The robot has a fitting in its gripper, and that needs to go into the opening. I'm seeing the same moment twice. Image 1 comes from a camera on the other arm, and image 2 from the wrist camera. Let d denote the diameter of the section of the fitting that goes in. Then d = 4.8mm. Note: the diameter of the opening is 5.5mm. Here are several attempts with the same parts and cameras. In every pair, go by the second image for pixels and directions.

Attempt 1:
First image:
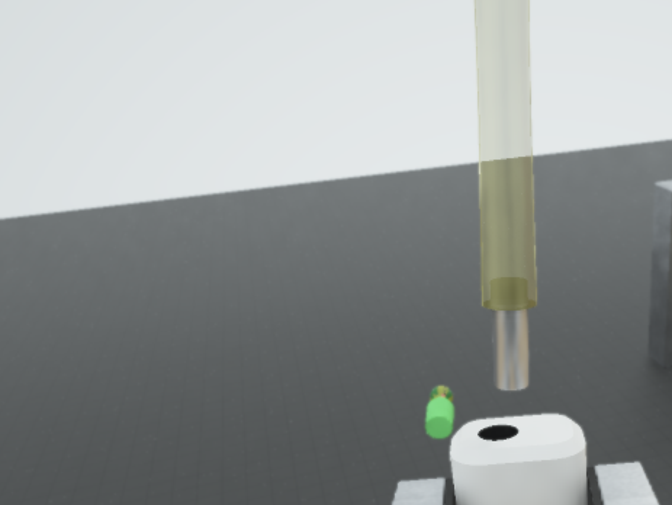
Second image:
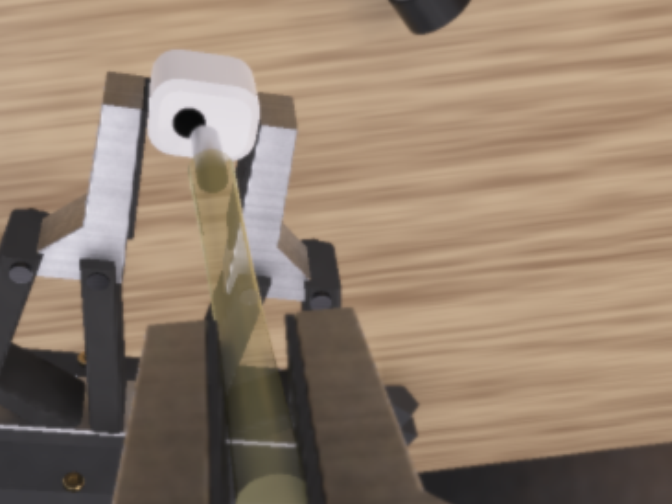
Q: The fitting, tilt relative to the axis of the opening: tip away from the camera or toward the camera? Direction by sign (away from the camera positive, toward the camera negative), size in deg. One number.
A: -1
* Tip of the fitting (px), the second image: [204, 138]
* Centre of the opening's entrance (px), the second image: [189, 123]

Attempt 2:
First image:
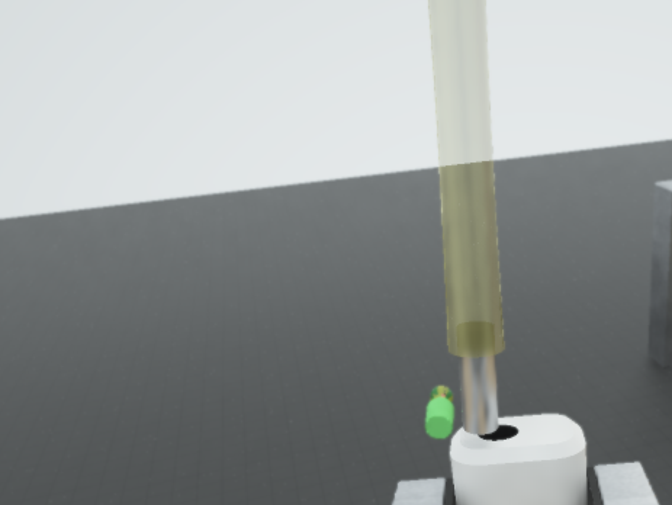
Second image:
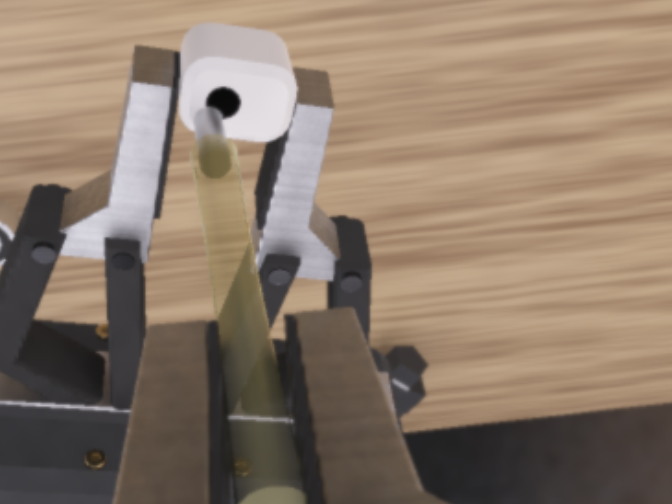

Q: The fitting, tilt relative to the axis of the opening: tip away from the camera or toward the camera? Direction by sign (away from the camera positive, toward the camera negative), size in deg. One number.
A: -2
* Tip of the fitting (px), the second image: [207, 119]
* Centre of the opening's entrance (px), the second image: [223, 103]
